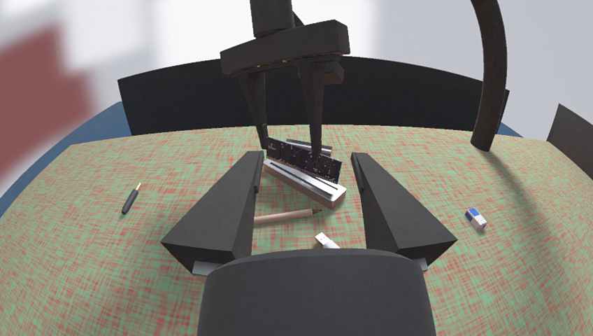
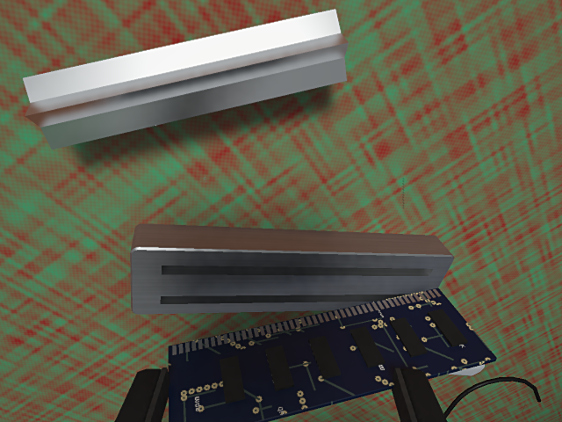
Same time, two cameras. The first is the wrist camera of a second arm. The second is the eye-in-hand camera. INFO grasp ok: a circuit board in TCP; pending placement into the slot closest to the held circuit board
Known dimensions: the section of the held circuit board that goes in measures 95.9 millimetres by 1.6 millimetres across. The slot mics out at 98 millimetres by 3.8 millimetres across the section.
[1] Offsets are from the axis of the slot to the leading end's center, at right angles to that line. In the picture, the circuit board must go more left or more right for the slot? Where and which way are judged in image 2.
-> More left
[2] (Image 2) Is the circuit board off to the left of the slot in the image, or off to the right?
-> It's off to the right.
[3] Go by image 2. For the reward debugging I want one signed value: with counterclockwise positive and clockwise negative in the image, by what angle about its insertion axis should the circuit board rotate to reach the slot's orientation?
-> -12°
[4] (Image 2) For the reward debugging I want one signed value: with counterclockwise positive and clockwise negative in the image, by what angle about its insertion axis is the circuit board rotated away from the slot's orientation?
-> 12°
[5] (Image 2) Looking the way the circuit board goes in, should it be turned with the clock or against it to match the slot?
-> With it
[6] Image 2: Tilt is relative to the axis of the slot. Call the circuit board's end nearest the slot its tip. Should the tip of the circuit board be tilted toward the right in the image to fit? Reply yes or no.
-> yes
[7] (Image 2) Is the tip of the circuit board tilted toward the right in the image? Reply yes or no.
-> no
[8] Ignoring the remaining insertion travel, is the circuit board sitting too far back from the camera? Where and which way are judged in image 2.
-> No.
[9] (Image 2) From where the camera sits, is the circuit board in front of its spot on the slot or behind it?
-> in front
